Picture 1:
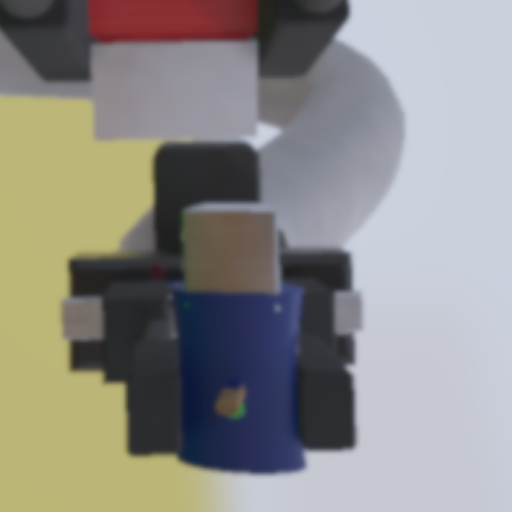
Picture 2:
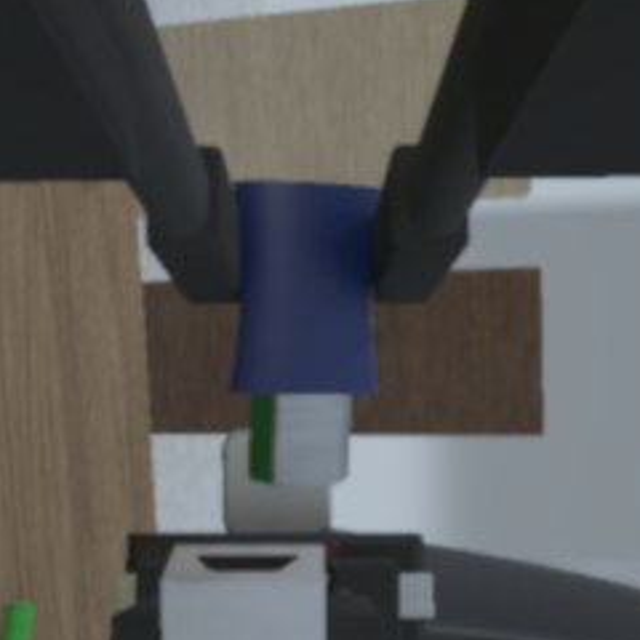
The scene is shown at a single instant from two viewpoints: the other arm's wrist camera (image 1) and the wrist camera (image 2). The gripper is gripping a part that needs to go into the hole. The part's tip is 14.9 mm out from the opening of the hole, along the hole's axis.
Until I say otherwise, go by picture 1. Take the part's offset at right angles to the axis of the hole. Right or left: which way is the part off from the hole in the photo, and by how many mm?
Right, 9 mm

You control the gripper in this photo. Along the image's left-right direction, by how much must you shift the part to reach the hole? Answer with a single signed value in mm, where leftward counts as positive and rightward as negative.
+9 mm
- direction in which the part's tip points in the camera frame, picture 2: [-0.02, 1.00, 0.04]

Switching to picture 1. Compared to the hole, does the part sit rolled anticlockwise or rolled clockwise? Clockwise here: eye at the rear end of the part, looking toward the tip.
anticlockwise
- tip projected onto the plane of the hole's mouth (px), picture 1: x=230, y=123
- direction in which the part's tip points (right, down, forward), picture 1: [-0.04, -0.99, -0.11]
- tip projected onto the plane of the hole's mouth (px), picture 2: x=303, y=571
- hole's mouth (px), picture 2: x=246, y=562
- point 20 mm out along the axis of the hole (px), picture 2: x=244, y=445
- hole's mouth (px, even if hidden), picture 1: x=175, y=128

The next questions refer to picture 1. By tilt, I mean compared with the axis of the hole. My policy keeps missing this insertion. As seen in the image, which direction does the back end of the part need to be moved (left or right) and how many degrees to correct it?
Left, 2 degrees

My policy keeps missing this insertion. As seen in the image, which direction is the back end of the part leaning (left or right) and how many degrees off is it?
Right, 2 degrees
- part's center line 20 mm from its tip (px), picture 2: x=305, y=355
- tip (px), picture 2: x=302, y=481
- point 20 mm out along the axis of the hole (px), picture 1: x=177, y=243
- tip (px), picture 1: x=231, y=207
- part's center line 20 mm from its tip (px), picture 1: x=235, y=318

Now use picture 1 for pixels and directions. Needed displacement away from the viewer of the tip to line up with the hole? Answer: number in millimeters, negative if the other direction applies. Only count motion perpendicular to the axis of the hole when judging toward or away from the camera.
-4

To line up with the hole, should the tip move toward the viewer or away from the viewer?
toward

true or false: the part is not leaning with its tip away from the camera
false

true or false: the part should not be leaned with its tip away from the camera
true
